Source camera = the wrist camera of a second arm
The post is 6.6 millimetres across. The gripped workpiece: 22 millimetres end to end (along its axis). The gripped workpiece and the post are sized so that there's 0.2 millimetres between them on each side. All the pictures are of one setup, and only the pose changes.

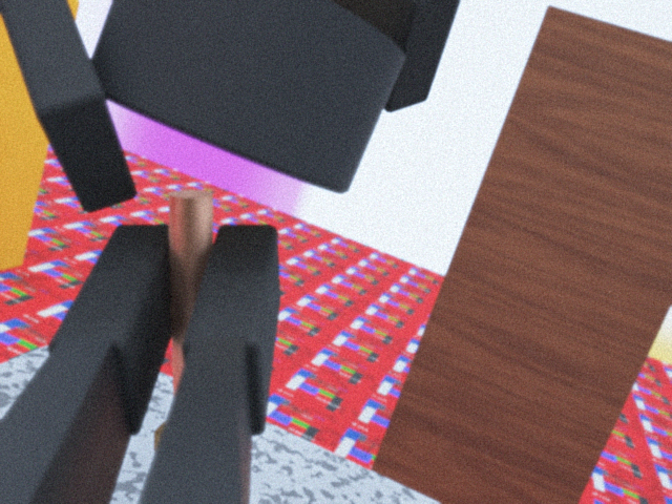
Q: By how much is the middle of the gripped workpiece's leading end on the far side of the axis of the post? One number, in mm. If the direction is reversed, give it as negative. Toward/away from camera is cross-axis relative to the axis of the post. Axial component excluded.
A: 1
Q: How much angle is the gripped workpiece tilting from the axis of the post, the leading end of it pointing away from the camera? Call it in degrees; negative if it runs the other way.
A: -4
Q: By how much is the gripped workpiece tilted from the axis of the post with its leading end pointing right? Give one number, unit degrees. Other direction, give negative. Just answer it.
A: -22
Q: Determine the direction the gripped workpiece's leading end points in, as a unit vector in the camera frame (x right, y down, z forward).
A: [-0.39, 0.91, 0.12]

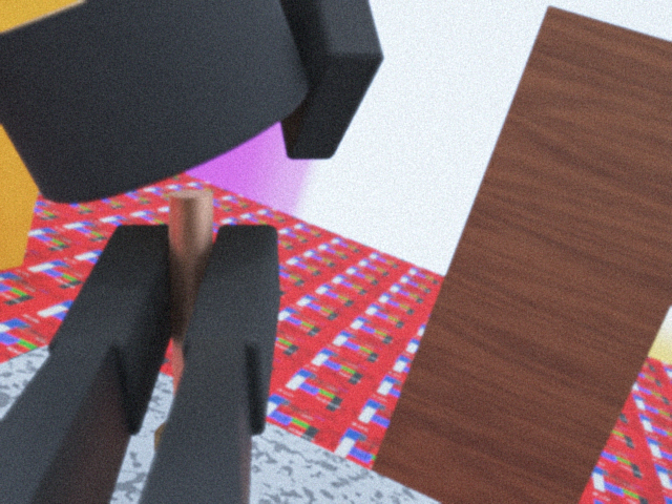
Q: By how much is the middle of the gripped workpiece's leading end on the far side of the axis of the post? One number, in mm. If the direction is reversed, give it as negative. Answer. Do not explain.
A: 0
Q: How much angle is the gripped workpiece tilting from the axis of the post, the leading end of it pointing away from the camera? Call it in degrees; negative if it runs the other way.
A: 7
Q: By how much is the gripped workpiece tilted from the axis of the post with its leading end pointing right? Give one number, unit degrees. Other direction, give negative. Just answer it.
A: 23
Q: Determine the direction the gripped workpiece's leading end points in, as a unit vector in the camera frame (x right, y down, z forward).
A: [0.33, 0.84, 0.42]

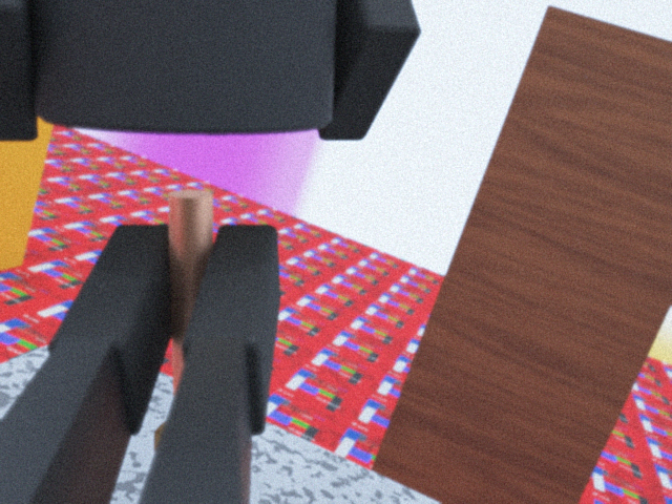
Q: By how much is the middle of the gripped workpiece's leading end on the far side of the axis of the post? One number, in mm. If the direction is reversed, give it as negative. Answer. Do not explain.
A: 0
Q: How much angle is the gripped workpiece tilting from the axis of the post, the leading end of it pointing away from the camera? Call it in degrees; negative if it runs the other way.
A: 0
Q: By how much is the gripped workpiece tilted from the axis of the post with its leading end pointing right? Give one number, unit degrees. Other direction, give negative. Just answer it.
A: 0
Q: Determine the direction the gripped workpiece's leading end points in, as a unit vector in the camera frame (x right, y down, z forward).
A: [-0.04, 0.96, 0.26]
